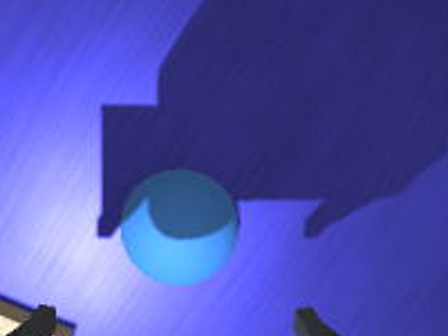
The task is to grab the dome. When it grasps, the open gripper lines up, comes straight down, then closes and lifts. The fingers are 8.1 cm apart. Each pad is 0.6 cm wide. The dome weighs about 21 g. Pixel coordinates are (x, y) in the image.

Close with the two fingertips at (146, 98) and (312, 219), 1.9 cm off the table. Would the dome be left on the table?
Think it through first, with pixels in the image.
Way in: clear.
Between the pads: nothing. They close 1.7 cm to the side of it.
Answer: Yes
